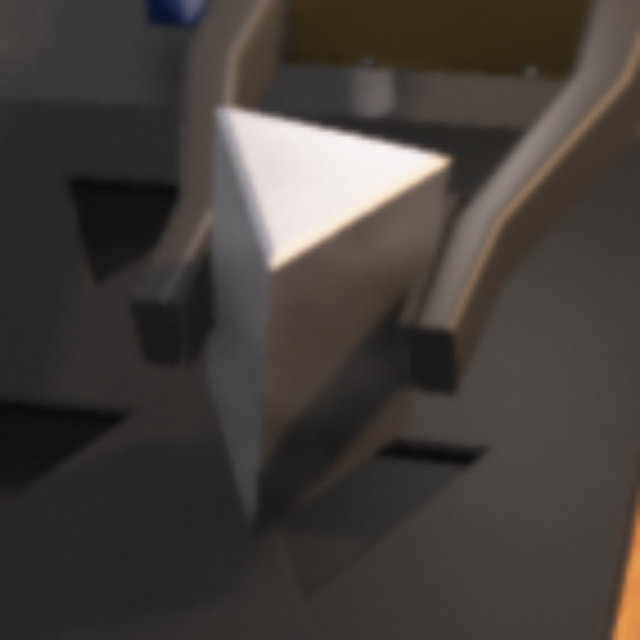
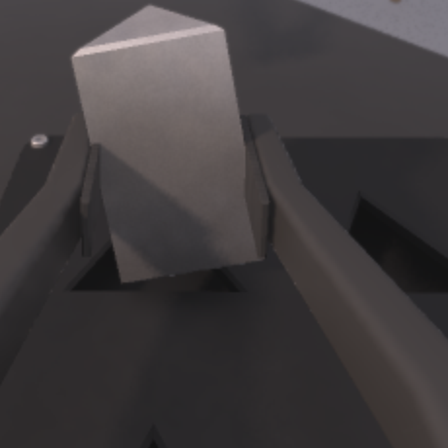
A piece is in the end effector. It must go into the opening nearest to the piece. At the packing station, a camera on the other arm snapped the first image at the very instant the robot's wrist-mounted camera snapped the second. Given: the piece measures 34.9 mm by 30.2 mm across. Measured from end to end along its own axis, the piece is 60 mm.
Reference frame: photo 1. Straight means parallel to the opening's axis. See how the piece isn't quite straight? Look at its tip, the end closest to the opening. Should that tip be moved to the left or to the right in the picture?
Right
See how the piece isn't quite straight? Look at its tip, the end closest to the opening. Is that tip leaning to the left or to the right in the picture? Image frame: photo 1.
Left
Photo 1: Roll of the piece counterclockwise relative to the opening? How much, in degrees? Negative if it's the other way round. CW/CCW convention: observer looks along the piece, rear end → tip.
0
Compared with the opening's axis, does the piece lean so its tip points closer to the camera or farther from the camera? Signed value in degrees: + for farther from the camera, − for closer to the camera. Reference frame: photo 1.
7
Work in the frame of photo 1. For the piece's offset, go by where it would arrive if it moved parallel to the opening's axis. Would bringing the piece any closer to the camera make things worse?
No
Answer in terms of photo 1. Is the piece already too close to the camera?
No
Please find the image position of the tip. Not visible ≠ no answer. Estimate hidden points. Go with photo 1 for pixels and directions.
[289, 451]
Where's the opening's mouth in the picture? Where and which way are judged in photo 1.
[342, 487]
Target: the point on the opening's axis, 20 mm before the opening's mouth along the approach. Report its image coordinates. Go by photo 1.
[329, 395]
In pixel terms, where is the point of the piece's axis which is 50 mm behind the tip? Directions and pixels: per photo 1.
[308, 223]
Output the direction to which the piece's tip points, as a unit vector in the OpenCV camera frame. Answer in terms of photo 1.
[-0.08, 0.68, 0.73]
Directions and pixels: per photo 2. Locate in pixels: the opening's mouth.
[155, 251]
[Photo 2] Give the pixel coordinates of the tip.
[191, 246]
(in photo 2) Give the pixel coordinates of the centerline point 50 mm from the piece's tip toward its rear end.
[155, 63]
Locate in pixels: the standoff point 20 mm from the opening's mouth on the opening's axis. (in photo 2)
[156, 183]
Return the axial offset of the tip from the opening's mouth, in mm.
4 mm
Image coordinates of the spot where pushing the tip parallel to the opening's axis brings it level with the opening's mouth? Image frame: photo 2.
[191, 259]
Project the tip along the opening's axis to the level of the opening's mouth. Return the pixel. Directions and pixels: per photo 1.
[292, 468]
